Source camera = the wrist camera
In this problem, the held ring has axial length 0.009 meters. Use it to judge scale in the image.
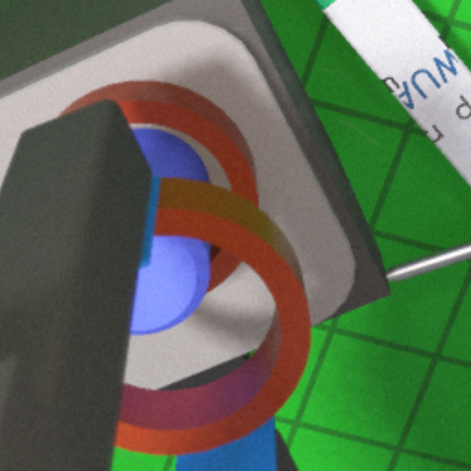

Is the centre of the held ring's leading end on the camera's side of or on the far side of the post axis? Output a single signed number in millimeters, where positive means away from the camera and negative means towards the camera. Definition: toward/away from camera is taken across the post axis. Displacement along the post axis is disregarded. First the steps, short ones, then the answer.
Leading end at [167, 299], post at [134, 277]
Gap along the axis ≈ 10.2 mm
Pushed straight on, it lands at [169, 261]
Its miss has a component of 19.3 px towards the camera
Scale that way ≈ 6.07 px/mm
Offset = 19.3 / 6.07 = 3.2 mm
Answer: -3.2
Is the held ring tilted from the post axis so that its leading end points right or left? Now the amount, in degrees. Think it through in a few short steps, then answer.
Leading end at [167, 299]
10 mm back along its center line: [167, 342]
If it were straight, that would be at [164, 341]
The difference has a component of 2.8 px right
At about 7.71 px/mm, that's 2.8 / 7.71 = 0.4 mm
Its rear end leans asin(0.4 / 10) = 2° that way, so its leading end points left
Answer: 2° left
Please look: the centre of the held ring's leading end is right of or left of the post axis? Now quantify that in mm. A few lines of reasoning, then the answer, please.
Leading end at [167, 299], post at [134, 277]
Gap along the axis ≈ 10.2 mm
Pushed straight on, it lands at [169, 261]
Its miss has a component of 34.2 px right
Scale that way ≈ 6.88 px/mm
Offset = 34.2 / 6.88 = 5.0 mm
Answer: 5.0 mm right
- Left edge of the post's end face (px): [72, 271]
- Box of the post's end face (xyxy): [72, 221, 195, 330]
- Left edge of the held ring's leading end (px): [30, 288]
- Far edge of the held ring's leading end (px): [156, 413]
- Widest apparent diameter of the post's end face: 124 px
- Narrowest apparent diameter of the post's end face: 108 px
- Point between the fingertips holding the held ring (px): [169, 314]
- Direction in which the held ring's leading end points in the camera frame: [0.01, -0.32, 0.95]
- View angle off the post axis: 31°
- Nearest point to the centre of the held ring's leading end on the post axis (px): [129, 315]
